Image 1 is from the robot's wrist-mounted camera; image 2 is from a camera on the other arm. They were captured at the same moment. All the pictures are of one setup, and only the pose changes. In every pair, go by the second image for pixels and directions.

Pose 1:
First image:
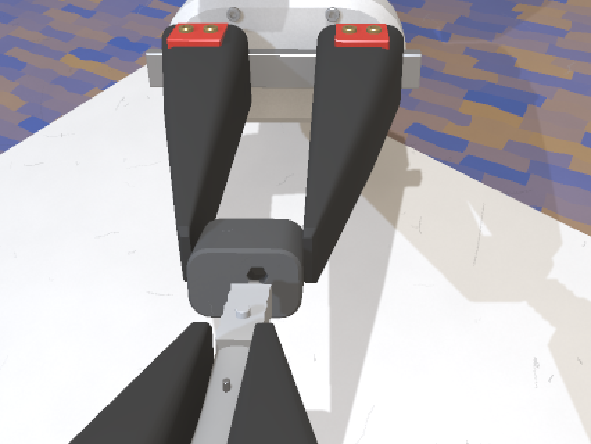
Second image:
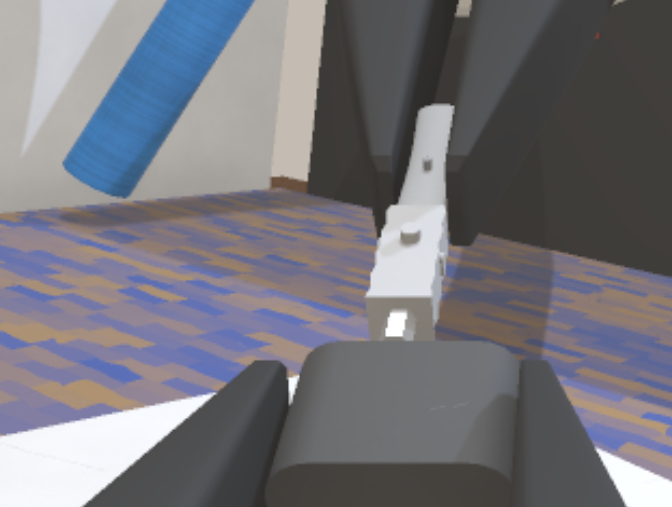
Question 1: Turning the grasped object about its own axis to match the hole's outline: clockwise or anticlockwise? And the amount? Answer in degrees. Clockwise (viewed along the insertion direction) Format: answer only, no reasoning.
0°
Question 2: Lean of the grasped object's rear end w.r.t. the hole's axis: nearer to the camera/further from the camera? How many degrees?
0°
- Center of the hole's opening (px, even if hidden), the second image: (388, 377)

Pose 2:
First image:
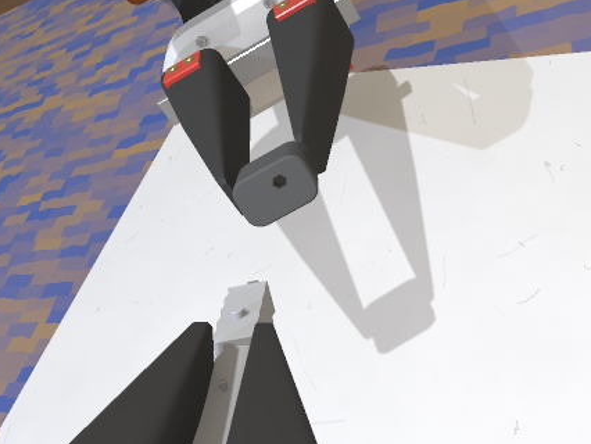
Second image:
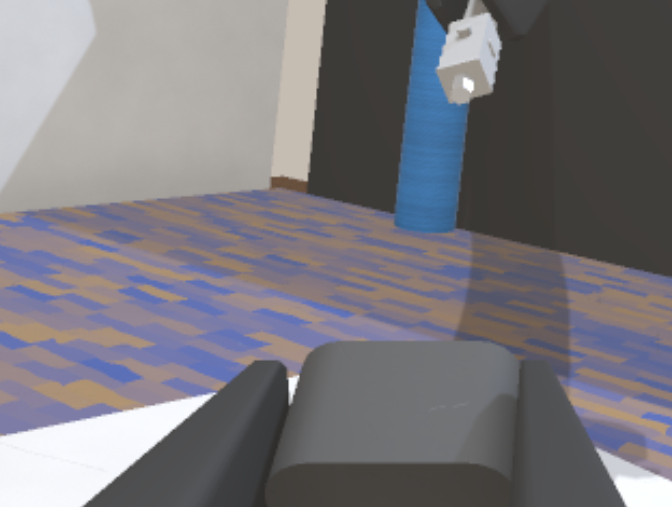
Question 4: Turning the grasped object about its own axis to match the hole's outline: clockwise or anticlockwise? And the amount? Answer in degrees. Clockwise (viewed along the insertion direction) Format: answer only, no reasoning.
Anticlockwise, 17°
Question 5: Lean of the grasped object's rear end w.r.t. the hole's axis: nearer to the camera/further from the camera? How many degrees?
Nearer, 1°
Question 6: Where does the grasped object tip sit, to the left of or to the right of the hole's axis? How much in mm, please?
Right, 2 mm
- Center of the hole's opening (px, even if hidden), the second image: (388, 377)

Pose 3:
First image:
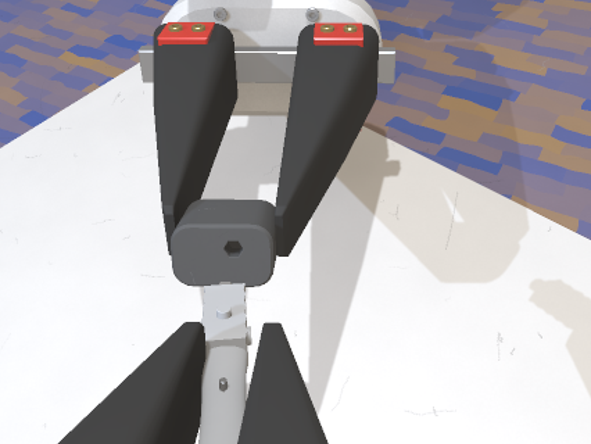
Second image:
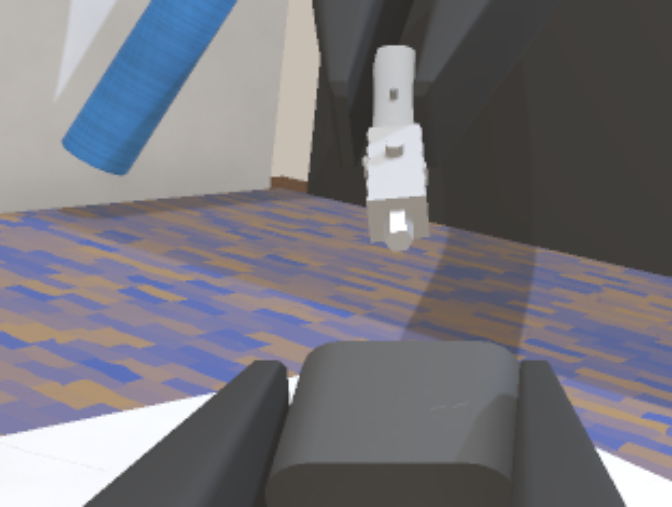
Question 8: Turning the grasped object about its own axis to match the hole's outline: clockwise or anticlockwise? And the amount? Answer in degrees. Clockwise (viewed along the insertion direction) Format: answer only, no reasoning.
0°
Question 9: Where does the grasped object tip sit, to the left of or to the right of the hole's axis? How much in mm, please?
Left, 2 mm
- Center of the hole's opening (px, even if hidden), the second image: (388, 377)

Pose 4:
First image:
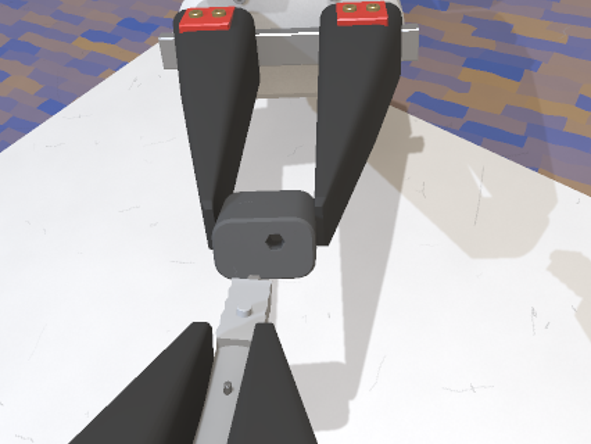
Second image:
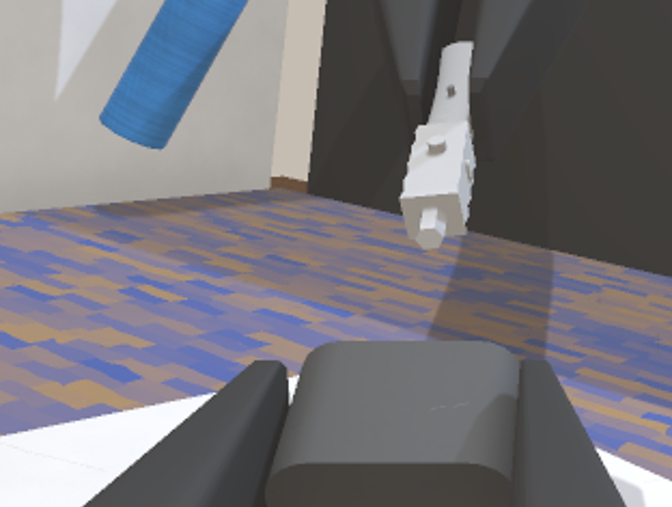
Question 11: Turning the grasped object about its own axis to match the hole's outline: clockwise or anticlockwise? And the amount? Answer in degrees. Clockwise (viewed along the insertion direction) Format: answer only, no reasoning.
Anticlockwise, 7°
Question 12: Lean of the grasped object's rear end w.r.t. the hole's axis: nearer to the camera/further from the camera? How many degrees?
0°
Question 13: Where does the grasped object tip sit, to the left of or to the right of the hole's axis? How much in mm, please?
Right, 2 mm
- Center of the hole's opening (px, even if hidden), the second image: (388, 377)

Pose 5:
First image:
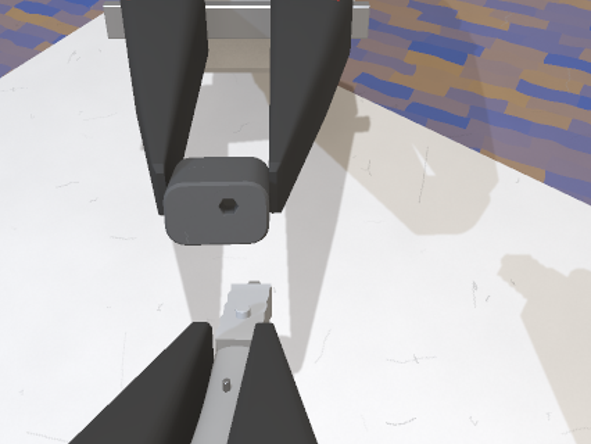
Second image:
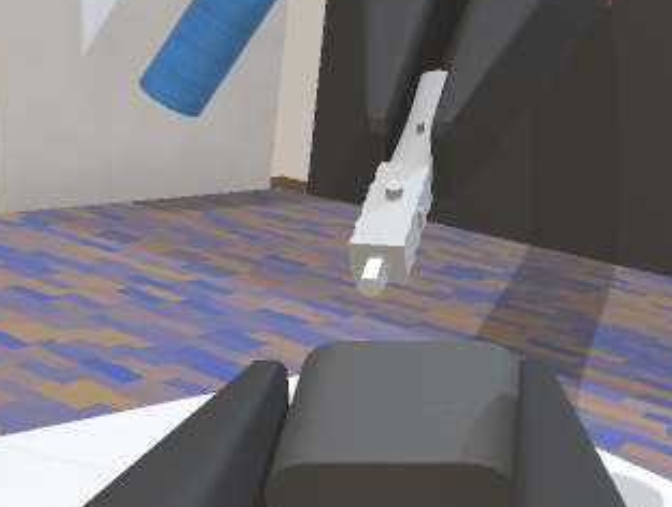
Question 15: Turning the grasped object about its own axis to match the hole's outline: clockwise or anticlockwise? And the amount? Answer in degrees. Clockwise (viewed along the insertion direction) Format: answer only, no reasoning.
0°
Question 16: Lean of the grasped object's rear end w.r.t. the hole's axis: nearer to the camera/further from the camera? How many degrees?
Nearer, 5°
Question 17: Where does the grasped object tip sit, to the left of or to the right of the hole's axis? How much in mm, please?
Left, 4 mm
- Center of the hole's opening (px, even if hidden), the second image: (388, 377)
